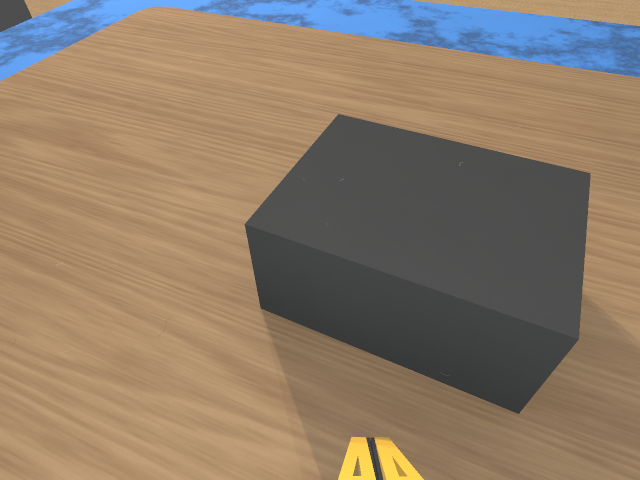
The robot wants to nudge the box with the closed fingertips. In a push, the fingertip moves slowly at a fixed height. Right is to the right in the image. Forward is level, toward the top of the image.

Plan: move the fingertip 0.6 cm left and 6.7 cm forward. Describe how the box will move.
It slides, and turns clockwise by about 35° (seen from above).
